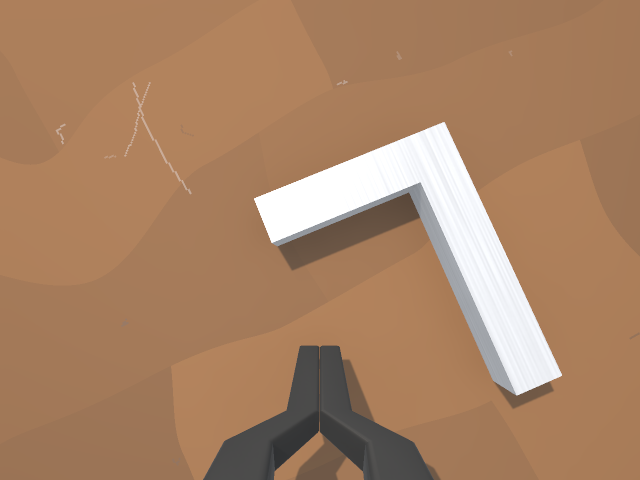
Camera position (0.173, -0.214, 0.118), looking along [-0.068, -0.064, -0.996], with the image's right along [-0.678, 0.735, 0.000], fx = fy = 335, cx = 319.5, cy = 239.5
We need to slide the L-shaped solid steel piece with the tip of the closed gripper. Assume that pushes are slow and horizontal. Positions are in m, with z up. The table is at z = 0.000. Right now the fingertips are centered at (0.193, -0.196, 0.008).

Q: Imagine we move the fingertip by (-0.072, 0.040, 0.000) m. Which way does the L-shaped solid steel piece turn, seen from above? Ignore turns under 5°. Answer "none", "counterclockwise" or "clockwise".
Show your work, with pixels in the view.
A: The push goes from (319, 356) to (558, 274).
In the view, it goes mostly right.
The center of mass is at (419, 232).
The push's line passes below the center of mass.
Pushing right, below the center of mass, turns it counterclockwise.
Answer: counterclockwise

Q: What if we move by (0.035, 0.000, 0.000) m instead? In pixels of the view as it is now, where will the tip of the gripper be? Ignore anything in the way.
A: (243, 441)
